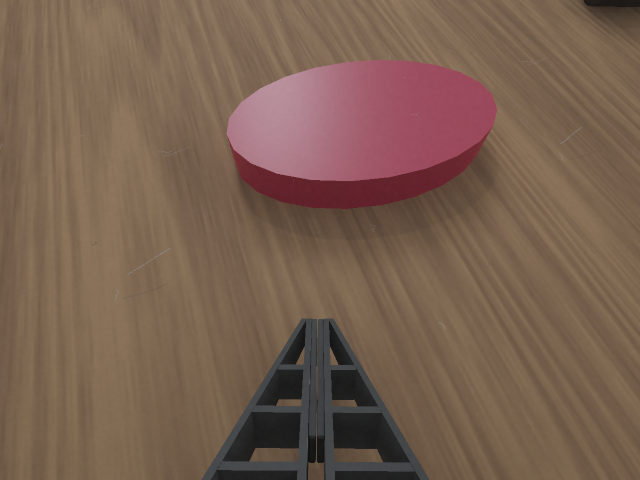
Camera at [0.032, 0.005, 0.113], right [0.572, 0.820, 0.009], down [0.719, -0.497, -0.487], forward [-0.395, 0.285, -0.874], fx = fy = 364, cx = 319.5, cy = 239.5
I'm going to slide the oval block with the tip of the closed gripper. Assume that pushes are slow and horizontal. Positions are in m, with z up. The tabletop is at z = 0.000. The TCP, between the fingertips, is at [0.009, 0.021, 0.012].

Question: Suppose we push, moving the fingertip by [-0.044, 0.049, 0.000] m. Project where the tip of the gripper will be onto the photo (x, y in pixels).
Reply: [358, 157]

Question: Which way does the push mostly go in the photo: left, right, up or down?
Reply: up

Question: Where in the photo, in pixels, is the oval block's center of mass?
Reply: [362, 130]

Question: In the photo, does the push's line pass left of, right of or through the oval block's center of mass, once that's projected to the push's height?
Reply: Through it

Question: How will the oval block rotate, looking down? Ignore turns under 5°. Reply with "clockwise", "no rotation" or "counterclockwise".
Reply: no rotation
